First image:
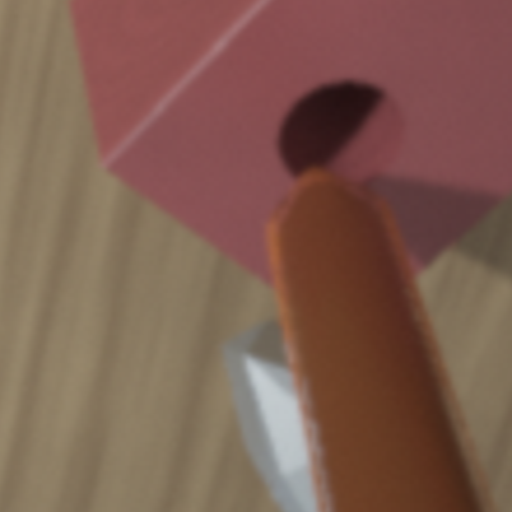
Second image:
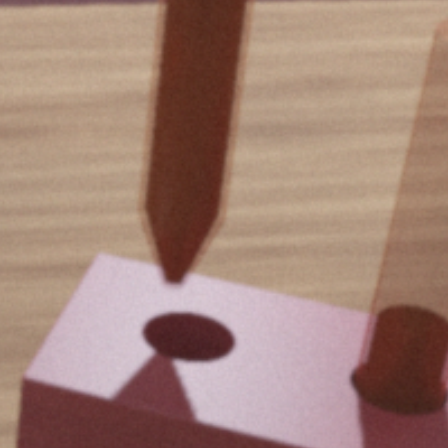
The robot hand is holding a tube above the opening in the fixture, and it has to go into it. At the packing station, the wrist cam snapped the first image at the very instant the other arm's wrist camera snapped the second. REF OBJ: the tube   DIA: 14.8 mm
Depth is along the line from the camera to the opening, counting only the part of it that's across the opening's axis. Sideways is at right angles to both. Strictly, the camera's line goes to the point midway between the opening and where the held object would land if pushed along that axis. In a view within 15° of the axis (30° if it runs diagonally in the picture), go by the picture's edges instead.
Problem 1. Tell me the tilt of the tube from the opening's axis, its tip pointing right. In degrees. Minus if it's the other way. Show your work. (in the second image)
Tip at (173, 285)
30 mm back along its center line: (192, 119)
If it were straight, that would be at (196, 127)
The difference has a component of 4.8 px left
At about 6.18 px/mm, that's 4.8 / 6.18 = 0.8 mm
Its back end leans asin(0.8 / 30) = 2° that way, so its tip points right
Answer: 2

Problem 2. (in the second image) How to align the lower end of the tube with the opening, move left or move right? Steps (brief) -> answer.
Tip at (173, 285), opening at (188, 336)
Gap along the axis ≈ 7.9 mm
Pushed straight in, it lands at (167, 323)
Its miss has a component of 23.0 px left
Scale that way ≈ 5.77 px/mm
Offset = 23.0 / 5.77 = 4.0 mm
Answer: right

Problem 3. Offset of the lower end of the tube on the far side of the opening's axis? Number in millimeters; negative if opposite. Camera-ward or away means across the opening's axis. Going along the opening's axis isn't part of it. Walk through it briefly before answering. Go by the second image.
The second image: tip at (173, 285), opening at (188, 336)
The first image: tip at (316, 180), opening at (341, 136)
Let g be the gap along the axis, d the offset away from the second image's camera, and s the offset to the right in the second image
s ≈ -4.0 mm
In the second image it looks 8.4 mm out along the axis: 0.84 g + 0.54 d = 8.4
In the first image it looks 3.6 mm out along the axis: 0.53 g - 0.72 d - 0.44 s = 3.6
Solving: g = 7.9 mm, d = 3.3 mm
Answer: 3.3

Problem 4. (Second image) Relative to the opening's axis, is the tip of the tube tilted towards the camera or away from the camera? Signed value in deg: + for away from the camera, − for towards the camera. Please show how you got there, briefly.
If it were straight, the tube would be seen about 59° from end-on
It's seen about 65° from end-on
Its back end leans 65 - 59 = 6° away from the camera, so its tip points towards the camera
Answer: -6

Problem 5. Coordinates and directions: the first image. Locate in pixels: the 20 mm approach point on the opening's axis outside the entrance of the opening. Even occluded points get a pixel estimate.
(383, 218)

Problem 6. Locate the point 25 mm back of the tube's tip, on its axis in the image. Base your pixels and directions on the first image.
(345, 289)

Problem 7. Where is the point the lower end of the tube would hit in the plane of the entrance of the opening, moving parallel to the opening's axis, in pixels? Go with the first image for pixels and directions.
(302, 149)
